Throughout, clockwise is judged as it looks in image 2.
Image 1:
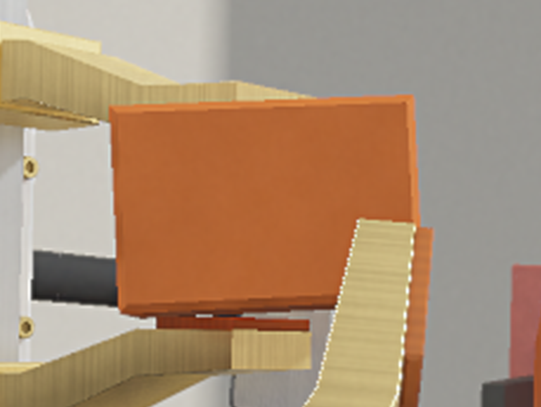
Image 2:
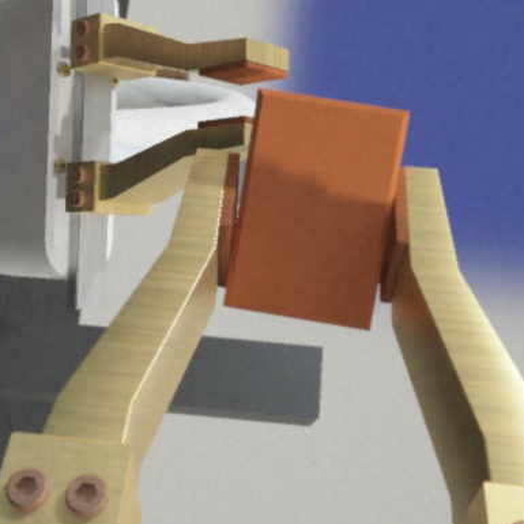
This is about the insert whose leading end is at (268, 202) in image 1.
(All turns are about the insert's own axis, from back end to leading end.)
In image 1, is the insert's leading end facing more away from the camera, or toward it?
toward
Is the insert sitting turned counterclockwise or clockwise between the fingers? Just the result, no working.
clockwise
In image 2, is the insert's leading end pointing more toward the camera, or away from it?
away
